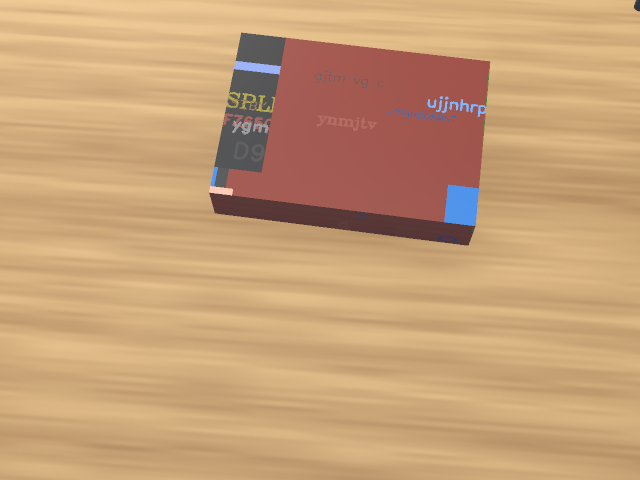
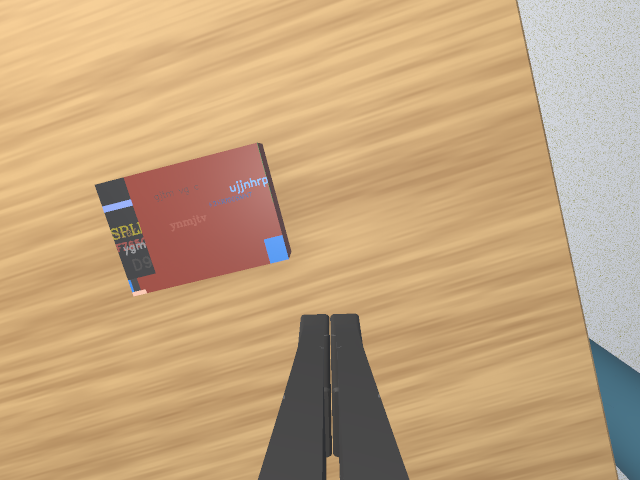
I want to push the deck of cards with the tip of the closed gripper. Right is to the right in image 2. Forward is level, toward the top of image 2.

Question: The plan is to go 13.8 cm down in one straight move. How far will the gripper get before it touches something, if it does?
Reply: All the way
